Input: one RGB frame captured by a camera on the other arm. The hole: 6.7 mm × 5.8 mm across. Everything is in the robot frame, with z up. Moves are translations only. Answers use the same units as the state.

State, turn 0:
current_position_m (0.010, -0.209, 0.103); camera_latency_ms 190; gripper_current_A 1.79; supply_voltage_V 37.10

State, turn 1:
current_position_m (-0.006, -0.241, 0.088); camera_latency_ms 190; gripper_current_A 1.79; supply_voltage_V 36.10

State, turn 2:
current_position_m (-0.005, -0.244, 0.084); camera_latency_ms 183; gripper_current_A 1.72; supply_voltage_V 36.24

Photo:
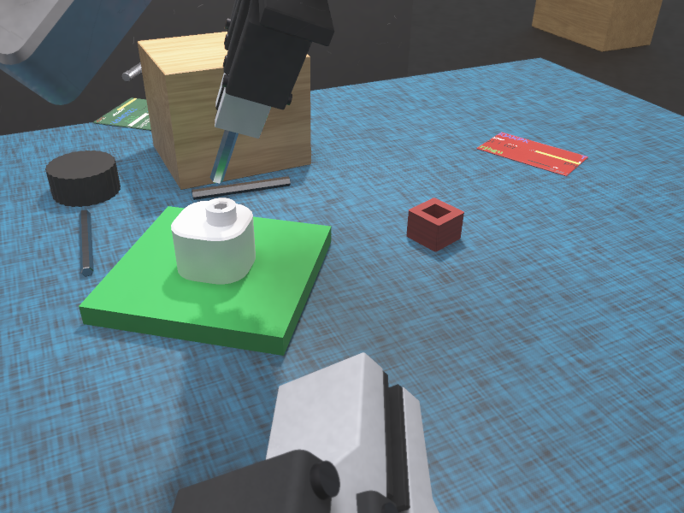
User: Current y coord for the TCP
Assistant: -0.244 m

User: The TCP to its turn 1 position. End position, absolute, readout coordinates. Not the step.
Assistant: (-0.006, -0.241, 0.088)

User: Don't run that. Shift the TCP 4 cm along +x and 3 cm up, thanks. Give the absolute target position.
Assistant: (0.035, -0.244, 0.114)
